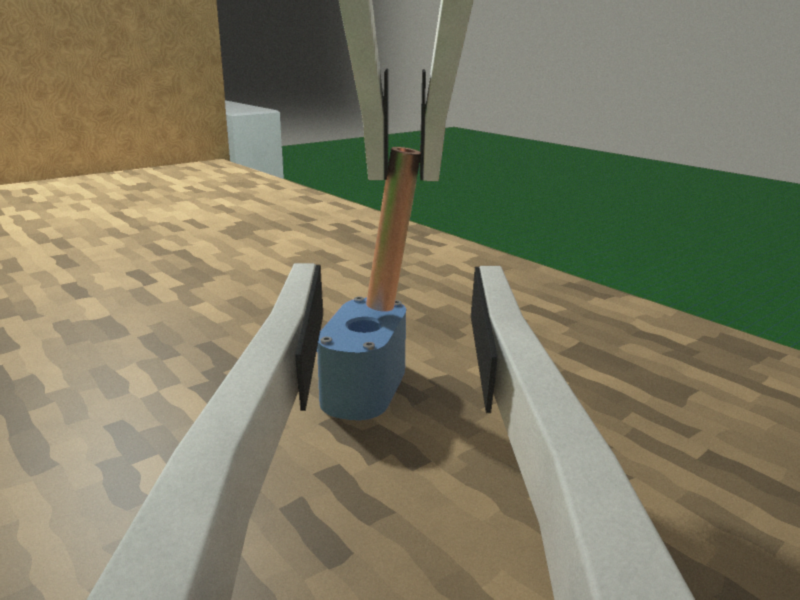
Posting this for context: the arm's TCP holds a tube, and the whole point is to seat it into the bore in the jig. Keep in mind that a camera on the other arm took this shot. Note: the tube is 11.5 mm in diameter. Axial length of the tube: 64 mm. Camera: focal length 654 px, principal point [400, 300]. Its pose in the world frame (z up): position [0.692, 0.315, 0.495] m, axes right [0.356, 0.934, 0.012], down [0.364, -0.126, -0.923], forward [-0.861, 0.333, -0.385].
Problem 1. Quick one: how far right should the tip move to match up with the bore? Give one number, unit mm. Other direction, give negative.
-6.3

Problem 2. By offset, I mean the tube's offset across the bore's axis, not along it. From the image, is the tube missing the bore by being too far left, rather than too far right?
No

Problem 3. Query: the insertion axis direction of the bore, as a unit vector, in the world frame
[0.00, 0.00, -1.00]

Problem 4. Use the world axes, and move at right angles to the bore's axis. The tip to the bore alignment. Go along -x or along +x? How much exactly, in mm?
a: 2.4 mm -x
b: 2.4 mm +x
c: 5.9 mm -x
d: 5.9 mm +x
d
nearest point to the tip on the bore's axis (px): [364, 313]

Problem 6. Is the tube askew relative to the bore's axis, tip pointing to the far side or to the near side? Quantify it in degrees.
0°
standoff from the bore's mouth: 4.7 mm
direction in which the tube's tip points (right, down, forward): [-0.17, 0.91, 0.38]
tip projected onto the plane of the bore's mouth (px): [380, 315]
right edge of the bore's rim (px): [381, 324]

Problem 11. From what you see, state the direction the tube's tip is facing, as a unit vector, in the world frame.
[-0.05, -0.14, -0.99]
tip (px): [380, 305]
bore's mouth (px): [364, 324]
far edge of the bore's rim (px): [364, 317]

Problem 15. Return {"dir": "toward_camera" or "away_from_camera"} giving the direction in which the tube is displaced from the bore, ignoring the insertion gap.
{"dir": "away_from_camera"}
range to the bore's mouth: 26.2 cm
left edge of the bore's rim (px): [347, 324]

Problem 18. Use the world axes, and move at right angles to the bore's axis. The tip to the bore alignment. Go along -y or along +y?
-y

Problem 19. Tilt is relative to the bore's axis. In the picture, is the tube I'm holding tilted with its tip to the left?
Yes

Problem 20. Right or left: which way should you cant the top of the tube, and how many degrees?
Left, 9 degrees

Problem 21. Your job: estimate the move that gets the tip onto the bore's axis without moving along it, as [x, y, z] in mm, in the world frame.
[5.9, -8.6, 0.0]
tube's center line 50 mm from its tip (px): [400, 186]
